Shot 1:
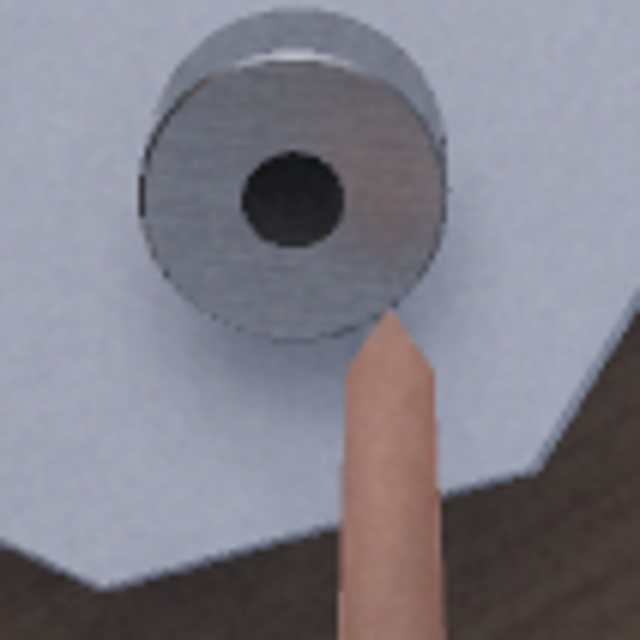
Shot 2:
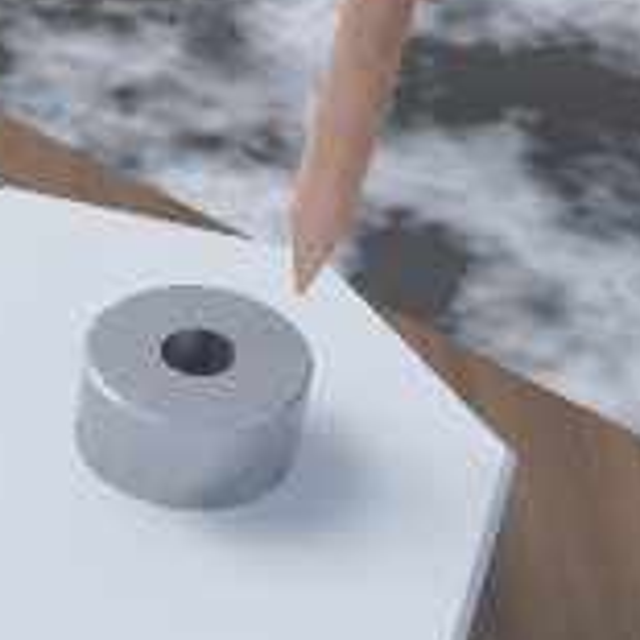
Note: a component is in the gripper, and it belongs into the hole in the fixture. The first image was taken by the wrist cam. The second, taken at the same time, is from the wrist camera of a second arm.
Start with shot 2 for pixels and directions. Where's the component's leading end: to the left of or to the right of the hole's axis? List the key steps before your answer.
Leading end at (299, 292), hole at (198, 352)
Gap along the axis ≈ 5.5 mm
Pushed straight in, it lands at (290, 342)
Its miss has a component of 88.7 px to the right
Scale that way ≈ 11.03 px/mm
Offset = 88.7 / 11.03 = 8.0 mm
=> Right

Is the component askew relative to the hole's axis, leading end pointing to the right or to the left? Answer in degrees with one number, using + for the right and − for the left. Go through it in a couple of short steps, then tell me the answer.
Leading end at (299, 292)
20 mm back along its center line: (353, 100)
If it were straight, that would be at (337, 94)
The difference has a component of 16.8 px to the right
At about 12.08 px/mm, that's 16.8 / 12.08 = 1.4 mm
Its back end leans asin(1.4 / 20) = 4° that way, so its leading end points to the left
=> -4

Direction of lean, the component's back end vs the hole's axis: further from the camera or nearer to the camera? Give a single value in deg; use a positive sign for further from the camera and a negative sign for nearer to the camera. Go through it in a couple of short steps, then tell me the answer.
If it were straight, the component would be seen about 54° from end-on
It's seen about 53° from end-on
Its back end leans 54 - 53 = 1° nearer to the camera, so its leading end points further from the camera
=> -1

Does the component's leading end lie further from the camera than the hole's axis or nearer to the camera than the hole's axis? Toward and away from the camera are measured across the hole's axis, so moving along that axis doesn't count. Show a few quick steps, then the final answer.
Shot 2: leading end at (299, 292), hole at (198, 352)
Shot 1: leading end at (388, 316), hole at (293, 200)
Let g be the gap along the axis, d the offset away from shot 2's camera, and s the offset to the right in shot 2
s ≈ 8.0 mm
In shot 2 it looks 6.3 mm out along the axis: 0.8 g + 0.6 d - 0.01 s = 6.3
In shot 1 it looks 6.9 mm across the axis (right is positive): 0.87 d + 0.49 s = 6.9
Solving: g = 5.4 mm, d = 3.4 mm
=> Further

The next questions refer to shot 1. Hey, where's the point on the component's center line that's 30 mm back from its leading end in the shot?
(391, 586)

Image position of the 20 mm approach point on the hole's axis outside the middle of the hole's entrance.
(282, 327)

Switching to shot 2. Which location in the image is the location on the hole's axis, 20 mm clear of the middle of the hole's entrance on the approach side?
(228, 161)

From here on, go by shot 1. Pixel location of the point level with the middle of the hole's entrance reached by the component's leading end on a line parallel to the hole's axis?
(388, 282)
